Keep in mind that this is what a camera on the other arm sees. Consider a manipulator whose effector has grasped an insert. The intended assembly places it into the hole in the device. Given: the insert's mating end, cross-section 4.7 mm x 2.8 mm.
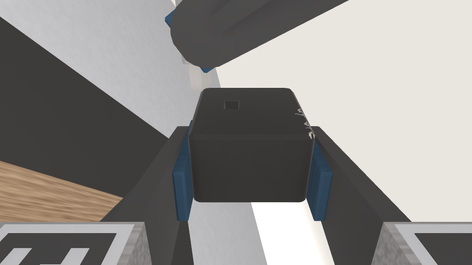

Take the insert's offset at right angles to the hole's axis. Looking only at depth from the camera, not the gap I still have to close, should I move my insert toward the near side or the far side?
Toward the far side.
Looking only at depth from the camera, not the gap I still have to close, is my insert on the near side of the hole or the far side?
It's on the near side.
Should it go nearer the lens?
No
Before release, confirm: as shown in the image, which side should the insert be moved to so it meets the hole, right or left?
Right
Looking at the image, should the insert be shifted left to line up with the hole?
No
